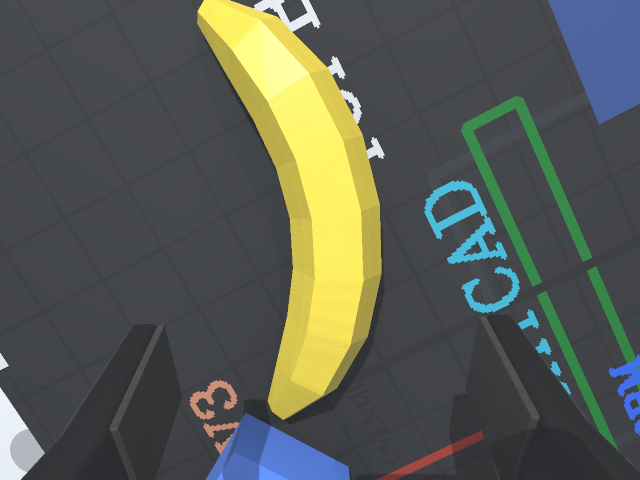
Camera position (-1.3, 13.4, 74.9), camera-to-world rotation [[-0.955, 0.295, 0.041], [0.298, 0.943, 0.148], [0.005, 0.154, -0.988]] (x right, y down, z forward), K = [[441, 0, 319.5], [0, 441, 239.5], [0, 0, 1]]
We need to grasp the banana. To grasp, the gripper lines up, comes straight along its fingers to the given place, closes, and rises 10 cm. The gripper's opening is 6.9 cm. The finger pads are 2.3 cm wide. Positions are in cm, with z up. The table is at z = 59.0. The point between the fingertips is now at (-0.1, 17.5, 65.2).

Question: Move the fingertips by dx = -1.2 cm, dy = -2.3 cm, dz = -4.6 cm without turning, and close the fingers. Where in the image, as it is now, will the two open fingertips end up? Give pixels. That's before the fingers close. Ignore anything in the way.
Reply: (228, 226) and (439, 221)

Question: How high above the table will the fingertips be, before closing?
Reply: 1.6 cm

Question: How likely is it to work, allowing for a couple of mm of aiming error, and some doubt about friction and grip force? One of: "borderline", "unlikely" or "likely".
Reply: borderline

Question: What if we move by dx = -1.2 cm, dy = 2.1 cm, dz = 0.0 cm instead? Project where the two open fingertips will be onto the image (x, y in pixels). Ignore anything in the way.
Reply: (254, 427) and (543, 420)

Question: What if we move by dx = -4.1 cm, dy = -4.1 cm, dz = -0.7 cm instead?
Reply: (291, 137) and (590, 129)

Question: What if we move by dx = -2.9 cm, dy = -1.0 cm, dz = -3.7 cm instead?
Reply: (288, 254) and (511, 248)

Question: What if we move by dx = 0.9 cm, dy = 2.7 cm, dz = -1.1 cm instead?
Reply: (192, 444) and (450, 437)

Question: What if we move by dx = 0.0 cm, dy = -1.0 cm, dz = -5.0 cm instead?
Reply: (211, 272) and (413, 267)
